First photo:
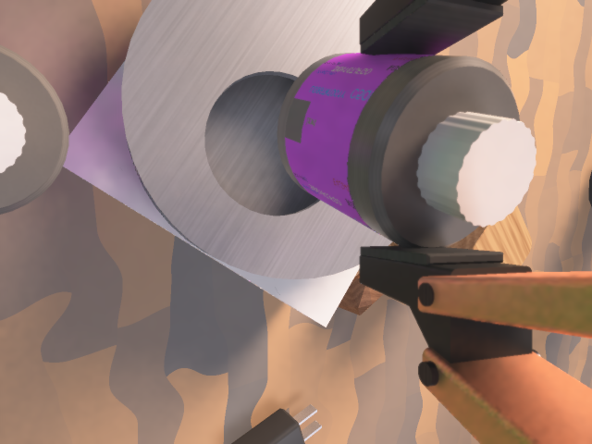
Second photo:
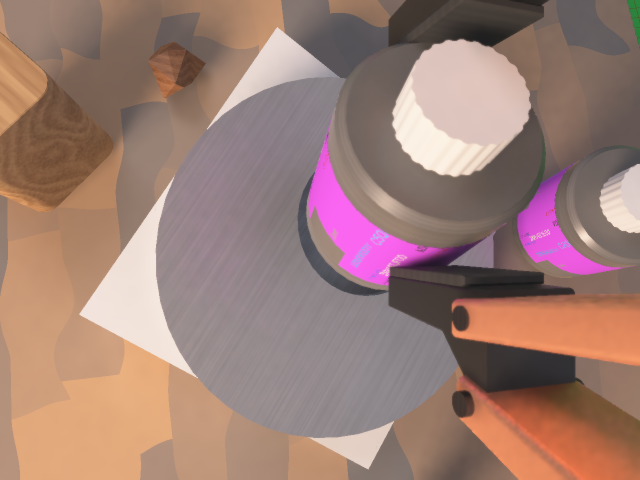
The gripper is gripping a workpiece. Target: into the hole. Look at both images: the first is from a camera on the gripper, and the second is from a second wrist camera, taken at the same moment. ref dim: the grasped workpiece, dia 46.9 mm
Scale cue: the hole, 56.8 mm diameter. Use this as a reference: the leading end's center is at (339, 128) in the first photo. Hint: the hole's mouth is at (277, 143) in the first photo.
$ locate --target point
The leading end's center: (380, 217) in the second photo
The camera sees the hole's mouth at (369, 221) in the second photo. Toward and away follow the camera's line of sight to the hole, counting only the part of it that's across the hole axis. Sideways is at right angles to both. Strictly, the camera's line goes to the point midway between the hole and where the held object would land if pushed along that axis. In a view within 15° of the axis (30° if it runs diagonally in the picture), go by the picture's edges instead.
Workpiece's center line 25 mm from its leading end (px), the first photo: (385, 142)
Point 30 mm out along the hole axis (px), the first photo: (303, 128)
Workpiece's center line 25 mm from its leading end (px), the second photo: (406, 181)
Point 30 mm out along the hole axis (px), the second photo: (407, 218)
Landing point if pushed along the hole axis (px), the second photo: (341, 221)
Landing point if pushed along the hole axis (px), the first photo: (304, 145)
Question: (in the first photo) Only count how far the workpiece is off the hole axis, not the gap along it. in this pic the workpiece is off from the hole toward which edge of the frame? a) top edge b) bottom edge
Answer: b
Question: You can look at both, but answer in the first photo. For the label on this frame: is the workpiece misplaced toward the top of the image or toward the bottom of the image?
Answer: Bottom
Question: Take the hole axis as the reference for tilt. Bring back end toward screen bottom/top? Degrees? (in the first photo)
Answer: Toward screen top, 21.4°
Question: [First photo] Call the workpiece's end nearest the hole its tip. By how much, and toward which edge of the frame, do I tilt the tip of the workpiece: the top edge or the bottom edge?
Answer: 21.4° toward the bottom edge
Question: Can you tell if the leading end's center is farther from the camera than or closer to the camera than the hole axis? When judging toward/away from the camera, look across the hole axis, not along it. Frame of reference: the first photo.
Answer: Farther
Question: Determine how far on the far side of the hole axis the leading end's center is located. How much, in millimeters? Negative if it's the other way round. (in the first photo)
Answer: +10
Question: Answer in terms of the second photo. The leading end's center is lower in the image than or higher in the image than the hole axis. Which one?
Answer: Higher
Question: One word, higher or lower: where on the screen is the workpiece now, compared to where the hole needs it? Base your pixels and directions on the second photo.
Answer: higher
